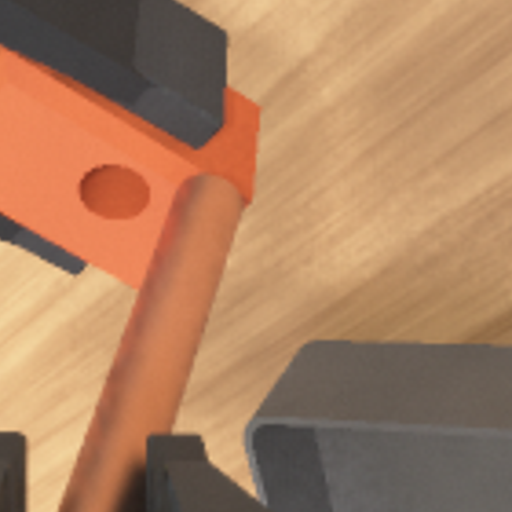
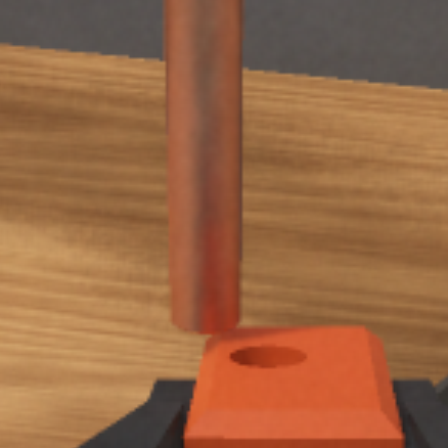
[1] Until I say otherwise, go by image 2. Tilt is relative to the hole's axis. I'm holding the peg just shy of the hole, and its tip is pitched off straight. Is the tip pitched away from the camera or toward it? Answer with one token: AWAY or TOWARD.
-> AWAY

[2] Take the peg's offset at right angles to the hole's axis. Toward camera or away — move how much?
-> 10.2 mm toward the camera.

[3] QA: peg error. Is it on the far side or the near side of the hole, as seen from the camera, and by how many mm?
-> Far side, 10.2 mm

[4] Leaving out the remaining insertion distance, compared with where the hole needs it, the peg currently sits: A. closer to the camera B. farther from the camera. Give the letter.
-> B

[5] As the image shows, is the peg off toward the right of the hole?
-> No

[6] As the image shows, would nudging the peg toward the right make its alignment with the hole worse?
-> No
